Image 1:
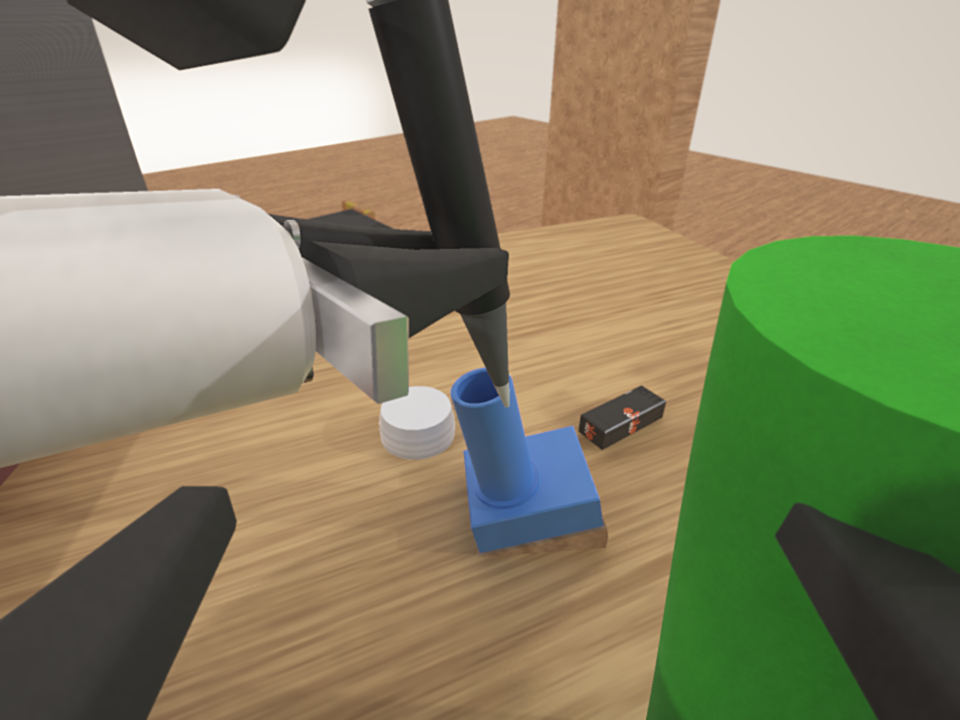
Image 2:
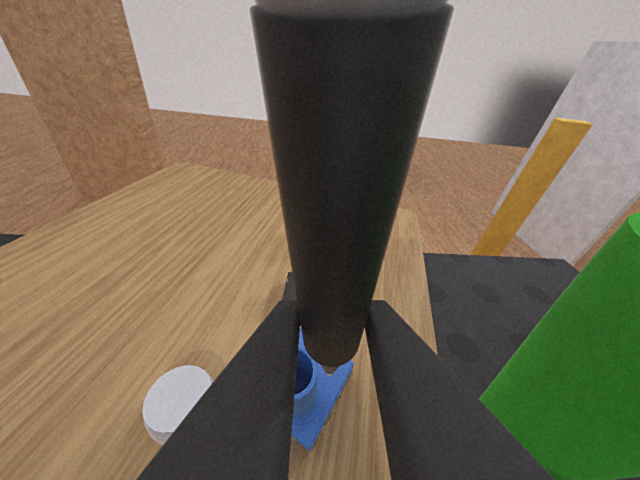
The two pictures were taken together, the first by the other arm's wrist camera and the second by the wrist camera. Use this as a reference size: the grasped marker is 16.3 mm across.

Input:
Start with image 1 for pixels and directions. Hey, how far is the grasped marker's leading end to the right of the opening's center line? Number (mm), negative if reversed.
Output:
6.5
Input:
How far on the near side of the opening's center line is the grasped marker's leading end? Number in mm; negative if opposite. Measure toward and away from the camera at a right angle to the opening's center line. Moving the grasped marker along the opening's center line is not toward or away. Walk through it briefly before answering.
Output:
Image 1: leading end at (507, 405), opening at (480, 385)
Image 2: leading end at (329, 374), opening at (291, 370)
Let g be the gap along the axis, d the offset away from image 1's camera, and s the offset to the right in image 1
s ≈ 6.5 mm
In image 1 it looks -8.1 mm out along the axis: 0.8 g + 0.6 d - 0.01 s = -8.1
In image 2 it looks 13.4 mm across the axis (right is positive): -0.61 d + 0.79 s = 13.4
Solving: g = 0.1 mm, d = -13.5 mm
Answer: 13.5
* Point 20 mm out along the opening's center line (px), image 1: (467, 335)
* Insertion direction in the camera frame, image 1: [0.21, 0.81, 0.55]
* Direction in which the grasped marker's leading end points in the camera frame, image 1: [0.22, 0.81, 0.55]
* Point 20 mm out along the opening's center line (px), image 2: (286, 353)
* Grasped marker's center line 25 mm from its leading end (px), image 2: (330, 352)
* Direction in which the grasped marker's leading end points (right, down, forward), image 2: [0.01, 0.67, 0.74]
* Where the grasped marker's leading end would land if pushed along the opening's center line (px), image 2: (329, 374)
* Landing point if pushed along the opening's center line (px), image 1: (507, 406)
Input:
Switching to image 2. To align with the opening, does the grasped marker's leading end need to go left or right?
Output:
Left
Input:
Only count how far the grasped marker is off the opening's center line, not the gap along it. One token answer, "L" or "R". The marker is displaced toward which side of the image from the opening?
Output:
R
